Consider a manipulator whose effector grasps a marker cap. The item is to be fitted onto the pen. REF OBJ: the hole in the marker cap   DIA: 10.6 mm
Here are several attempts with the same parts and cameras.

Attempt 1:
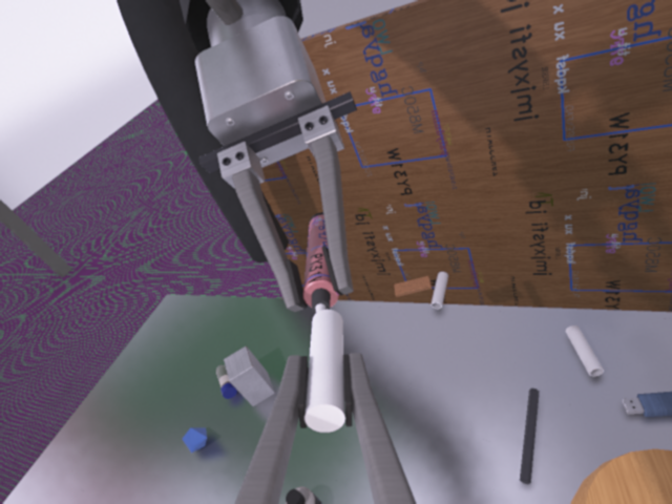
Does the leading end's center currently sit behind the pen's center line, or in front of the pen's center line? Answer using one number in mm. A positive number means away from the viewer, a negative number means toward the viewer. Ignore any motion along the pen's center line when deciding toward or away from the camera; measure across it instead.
-4.2
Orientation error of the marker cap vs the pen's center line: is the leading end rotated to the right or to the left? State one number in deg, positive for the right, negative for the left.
1
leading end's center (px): (327, 321)
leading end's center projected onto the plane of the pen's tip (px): (327, 309)

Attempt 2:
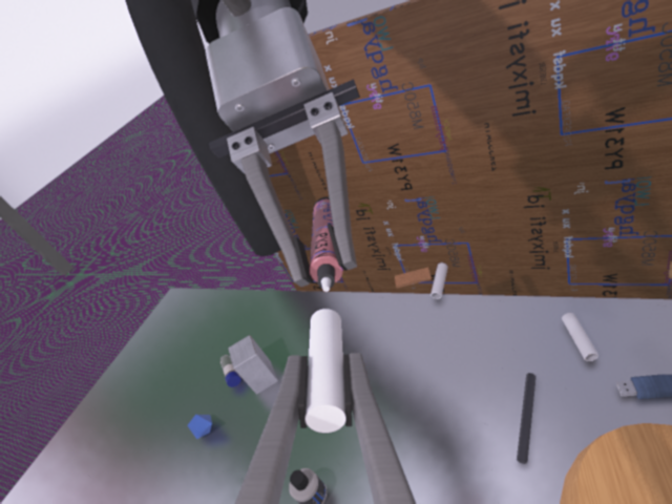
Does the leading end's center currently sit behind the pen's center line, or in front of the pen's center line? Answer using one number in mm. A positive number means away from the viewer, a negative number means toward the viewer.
0.0
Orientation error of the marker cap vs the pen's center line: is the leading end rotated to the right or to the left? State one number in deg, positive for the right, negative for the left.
0
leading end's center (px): (326, 320)
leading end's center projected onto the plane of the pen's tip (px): (326, 289)

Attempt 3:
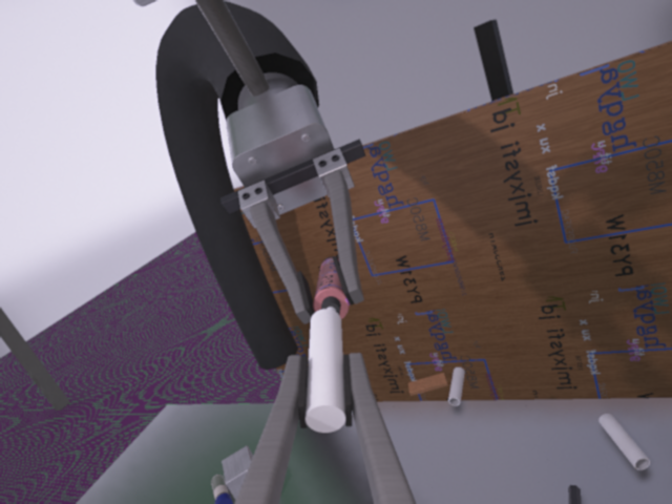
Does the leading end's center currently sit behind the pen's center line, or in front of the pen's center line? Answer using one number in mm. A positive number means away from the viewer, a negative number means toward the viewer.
0.2
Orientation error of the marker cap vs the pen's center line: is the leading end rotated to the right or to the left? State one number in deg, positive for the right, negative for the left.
-3
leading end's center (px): (326, 320)
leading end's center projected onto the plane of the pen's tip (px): (326, 316)

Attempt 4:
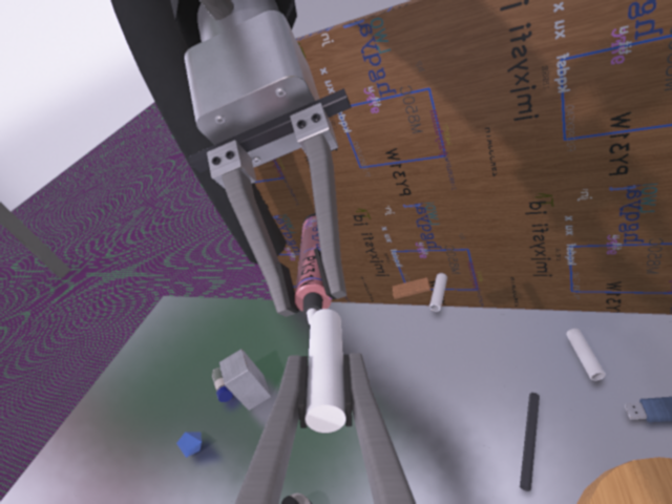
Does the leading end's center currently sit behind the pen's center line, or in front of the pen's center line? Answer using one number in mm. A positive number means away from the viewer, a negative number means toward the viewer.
-1.9
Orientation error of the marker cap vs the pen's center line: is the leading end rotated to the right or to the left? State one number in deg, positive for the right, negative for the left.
0
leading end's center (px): (326, 320)
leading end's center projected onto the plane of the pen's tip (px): (326, 318)

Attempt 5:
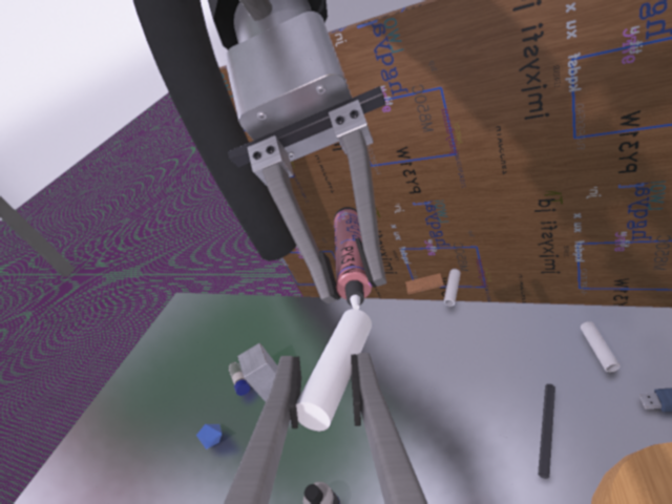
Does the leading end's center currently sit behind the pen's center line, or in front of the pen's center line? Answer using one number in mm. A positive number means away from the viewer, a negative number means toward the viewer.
-3.1
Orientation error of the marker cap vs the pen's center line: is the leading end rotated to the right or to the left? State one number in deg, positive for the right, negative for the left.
21
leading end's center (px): (357, 321)
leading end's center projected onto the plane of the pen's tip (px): (355, 302)

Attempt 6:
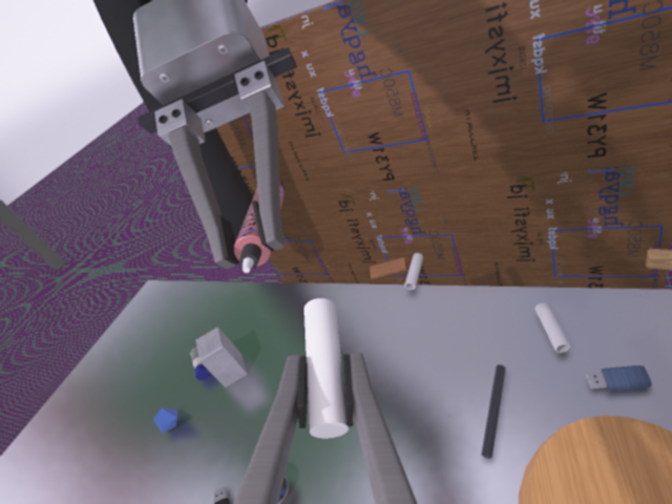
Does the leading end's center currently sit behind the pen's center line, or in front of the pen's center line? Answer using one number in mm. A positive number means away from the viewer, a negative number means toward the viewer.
1.6
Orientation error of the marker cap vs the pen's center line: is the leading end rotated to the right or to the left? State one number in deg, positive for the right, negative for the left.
-7
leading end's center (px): (319, 307)
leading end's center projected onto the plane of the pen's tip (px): (320, 284)

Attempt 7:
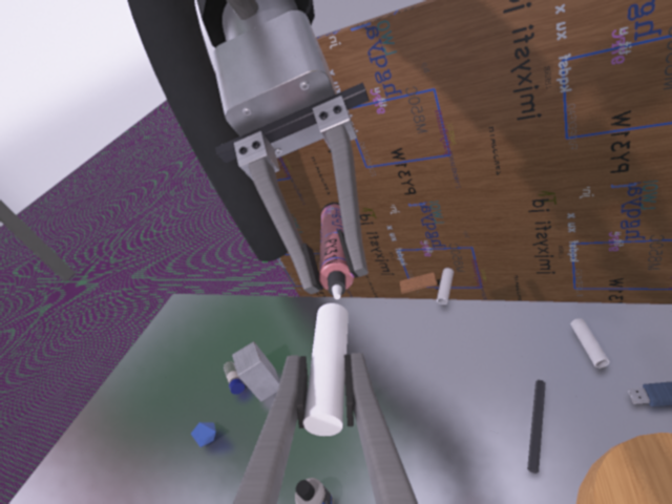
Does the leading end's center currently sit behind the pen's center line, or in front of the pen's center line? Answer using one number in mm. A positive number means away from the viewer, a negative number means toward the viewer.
-3.8
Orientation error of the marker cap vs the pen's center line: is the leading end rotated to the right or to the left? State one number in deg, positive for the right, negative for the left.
5
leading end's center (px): (333, 314)
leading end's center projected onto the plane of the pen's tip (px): (332, 289)
